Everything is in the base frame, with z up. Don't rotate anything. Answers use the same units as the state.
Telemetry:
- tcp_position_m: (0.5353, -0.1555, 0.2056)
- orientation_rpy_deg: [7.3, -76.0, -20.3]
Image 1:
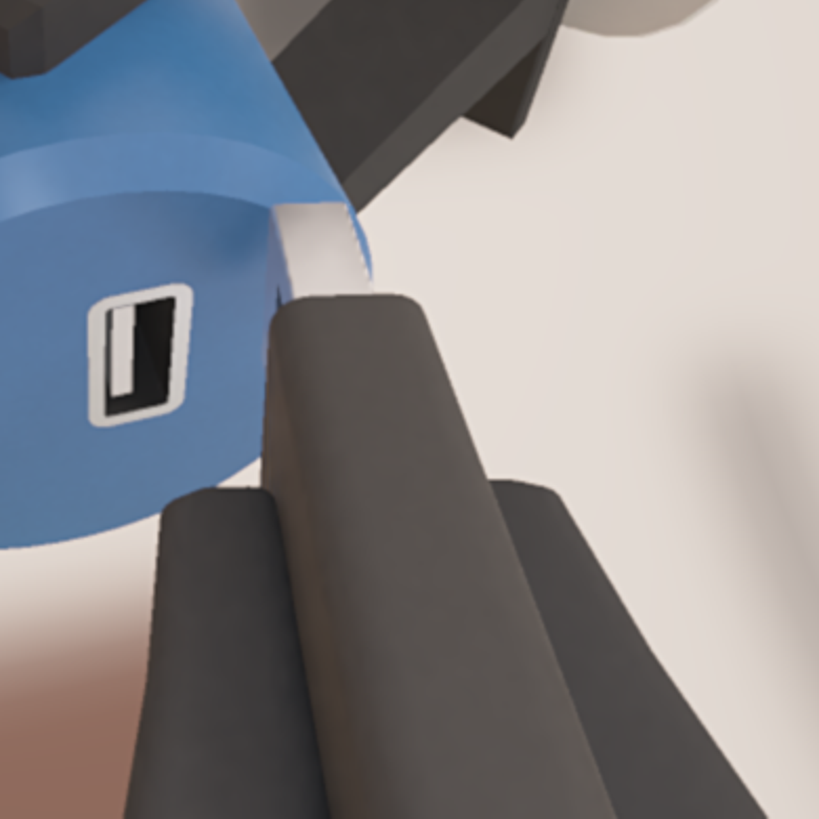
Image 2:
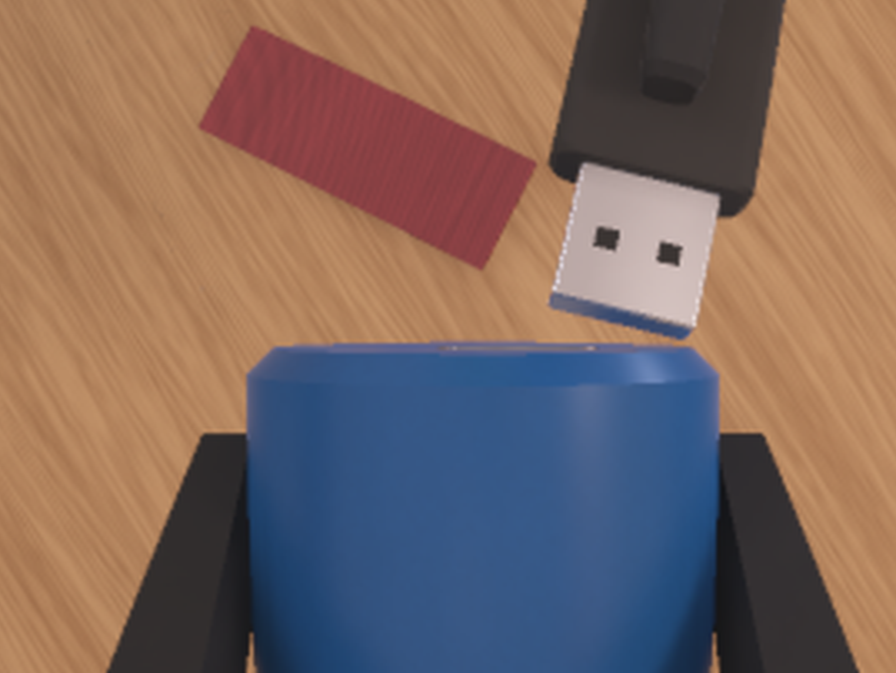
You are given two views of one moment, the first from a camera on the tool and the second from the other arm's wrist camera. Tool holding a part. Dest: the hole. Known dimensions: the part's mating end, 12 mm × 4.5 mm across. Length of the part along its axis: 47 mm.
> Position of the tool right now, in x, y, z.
(0.5353, -0.1555, 0.2056)

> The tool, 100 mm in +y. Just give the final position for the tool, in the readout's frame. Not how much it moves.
(0.5353, -0.0555, 0.2056)
